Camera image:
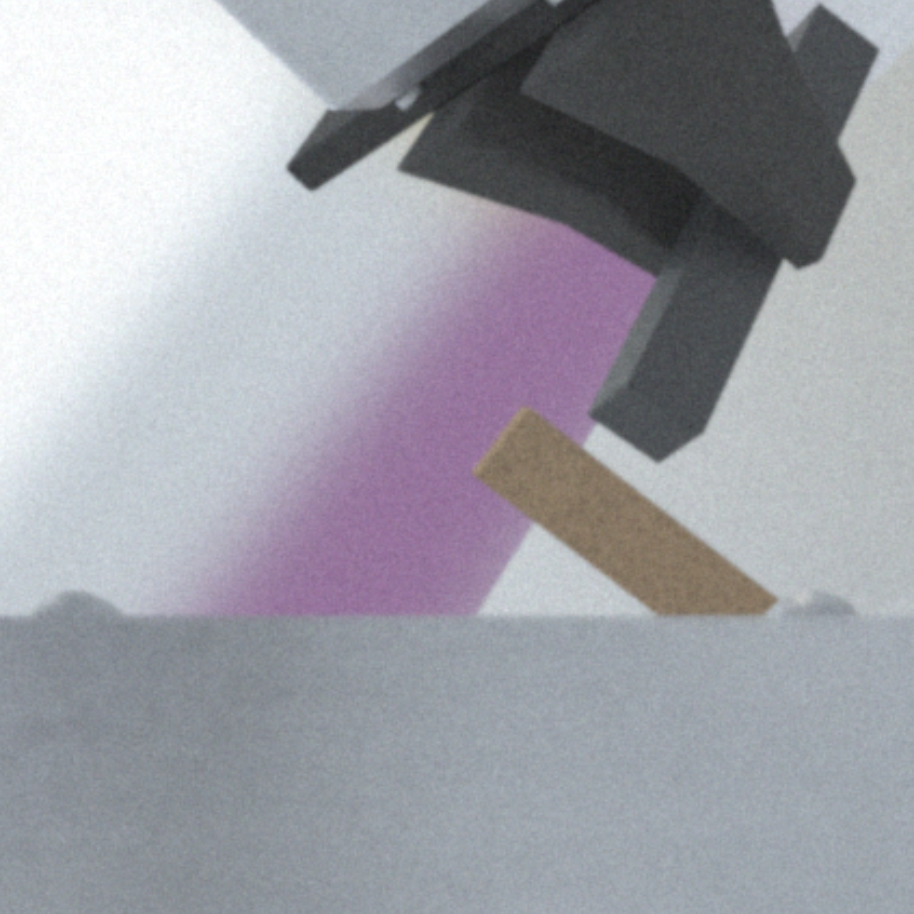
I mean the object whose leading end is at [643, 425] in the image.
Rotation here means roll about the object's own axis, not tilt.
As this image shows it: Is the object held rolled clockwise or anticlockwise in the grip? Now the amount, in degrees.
Anticlockwise, 13°
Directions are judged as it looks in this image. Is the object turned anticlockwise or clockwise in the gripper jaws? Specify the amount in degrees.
Anticlockwise, 13°
